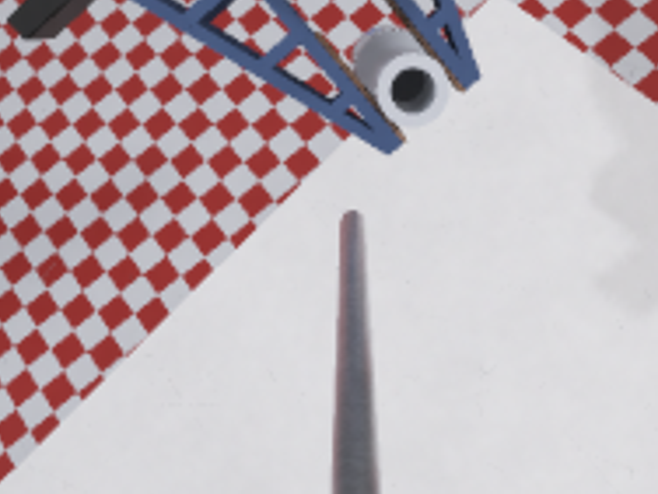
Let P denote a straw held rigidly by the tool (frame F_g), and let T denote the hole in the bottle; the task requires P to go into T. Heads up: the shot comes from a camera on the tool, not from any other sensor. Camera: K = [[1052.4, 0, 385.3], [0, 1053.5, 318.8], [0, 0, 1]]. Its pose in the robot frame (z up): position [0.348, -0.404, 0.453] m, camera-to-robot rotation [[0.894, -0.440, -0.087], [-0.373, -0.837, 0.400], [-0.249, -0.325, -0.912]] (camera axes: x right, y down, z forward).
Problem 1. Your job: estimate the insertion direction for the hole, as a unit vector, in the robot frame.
[0.00, 0.64, -0.77]
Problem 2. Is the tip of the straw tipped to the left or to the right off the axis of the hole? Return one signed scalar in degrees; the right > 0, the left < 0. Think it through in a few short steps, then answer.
Tip at (352, 222)
50 mm back along its center line: (353, 296)
If it were straight, that would be at (358, 286)
The difference has a component of 4.7 px to the left
At about 6.37 px/mm, that's 4.7 / 6.37 = 0.7 mm
Its back end leans asin(0.7 / 50) = 1° that way, so its tip points to the right
=> 1
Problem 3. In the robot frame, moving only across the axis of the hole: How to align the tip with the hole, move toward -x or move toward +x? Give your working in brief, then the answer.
Move to the right ≈ 13.6 mm, along [0.89, -0.34, -0.29]
Move toward the bottom of the picture ≈ -24.4 mm, along [-0.45, -0.69, -0.57]
x: 13.6 × 0.89 + -24.4 × -0.45 = 23.1 mm
=> +x
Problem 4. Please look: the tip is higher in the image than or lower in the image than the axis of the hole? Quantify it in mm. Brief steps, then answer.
Tip at (352, 222), hole at (413, 90)
Gap along the axis ≈ 21.5 mm
Pushed straight in, it lands at (351, 203)
Its miss has a component of 112.3 px toward the bottom of the picture
Scale that way ≈ 4.6 px/mm
Offset = 112.3 / 4.6 = 24.4 mm
=> 24.4 mm lower
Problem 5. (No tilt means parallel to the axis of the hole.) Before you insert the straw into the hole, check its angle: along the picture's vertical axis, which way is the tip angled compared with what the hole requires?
Up
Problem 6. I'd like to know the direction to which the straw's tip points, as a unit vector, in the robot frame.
[0.03, 0.66, -0.75]
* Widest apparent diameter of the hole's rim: 47 px
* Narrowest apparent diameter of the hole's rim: 45 px
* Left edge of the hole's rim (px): (390, 90)
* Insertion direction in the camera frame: [-0.05, -0.29, 0.96]
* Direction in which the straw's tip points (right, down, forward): [-0.03, -0.32, 0.95]
